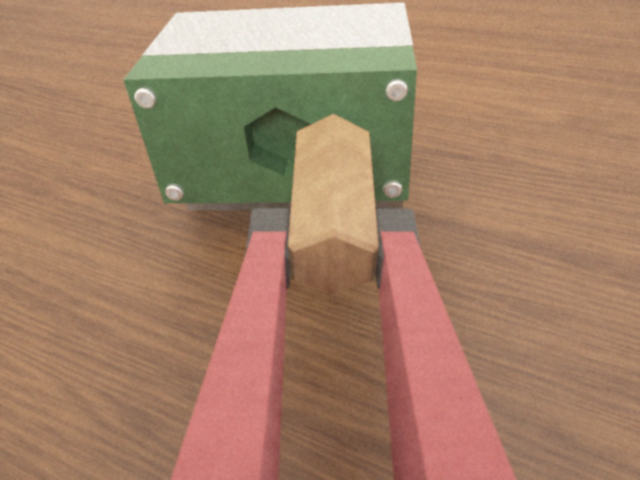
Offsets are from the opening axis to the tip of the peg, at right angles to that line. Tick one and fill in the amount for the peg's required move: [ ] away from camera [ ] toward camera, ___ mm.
Away from camera, 7 mm
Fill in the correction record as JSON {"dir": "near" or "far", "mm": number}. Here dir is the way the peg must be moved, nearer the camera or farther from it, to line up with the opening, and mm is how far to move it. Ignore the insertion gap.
{"dir": "far", "mm": 7}
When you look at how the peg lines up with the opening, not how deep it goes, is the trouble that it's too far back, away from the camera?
No
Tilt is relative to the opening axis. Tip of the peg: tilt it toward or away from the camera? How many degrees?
Away, 5.0°
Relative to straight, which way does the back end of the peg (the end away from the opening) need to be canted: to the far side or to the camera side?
Camera side
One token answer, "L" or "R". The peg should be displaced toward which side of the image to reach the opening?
L
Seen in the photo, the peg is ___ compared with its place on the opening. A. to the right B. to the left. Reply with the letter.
A
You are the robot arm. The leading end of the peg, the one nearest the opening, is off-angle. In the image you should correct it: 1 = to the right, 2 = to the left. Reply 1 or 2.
1
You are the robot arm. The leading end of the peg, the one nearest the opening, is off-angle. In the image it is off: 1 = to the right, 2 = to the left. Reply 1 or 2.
2
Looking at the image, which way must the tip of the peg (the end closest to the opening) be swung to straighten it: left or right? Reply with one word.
right
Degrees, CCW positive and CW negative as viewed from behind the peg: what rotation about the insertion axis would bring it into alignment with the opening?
3.6°
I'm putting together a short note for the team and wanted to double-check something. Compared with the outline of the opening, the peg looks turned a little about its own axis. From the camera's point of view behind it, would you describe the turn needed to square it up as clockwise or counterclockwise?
Counterclockwise
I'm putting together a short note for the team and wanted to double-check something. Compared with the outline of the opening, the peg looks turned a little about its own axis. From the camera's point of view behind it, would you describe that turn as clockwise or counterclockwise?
Clockwise
